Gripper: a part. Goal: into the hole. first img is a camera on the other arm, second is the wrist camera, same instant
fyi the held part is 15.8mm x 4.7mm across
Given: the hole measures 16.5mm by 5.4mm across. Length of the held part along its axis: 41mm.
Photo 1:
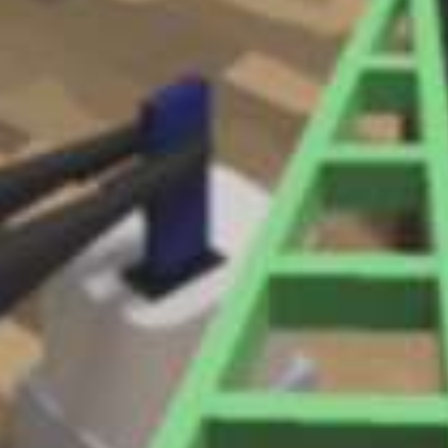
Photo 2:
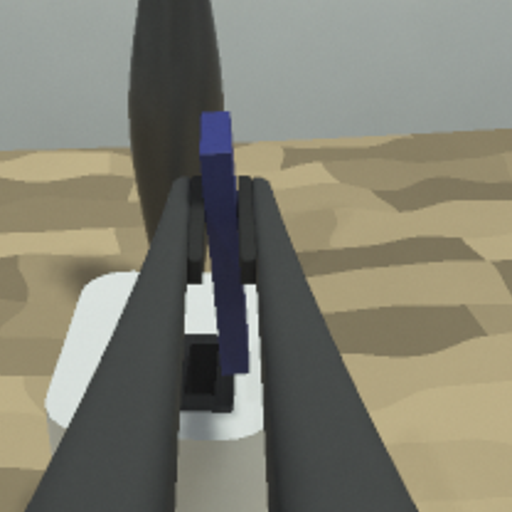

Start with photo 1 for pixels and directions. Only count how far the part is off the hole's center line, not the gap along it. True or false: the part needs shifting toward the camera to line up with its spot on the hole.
False
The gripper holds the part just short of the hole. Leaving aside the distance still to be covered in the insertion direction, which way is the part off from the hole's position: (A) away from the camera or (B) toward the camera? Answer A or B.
B
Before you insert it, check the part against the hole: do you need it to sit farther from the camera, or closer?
Farther
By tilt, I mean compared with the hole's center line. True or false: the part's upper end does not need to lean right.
false
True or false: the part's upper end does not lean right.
true
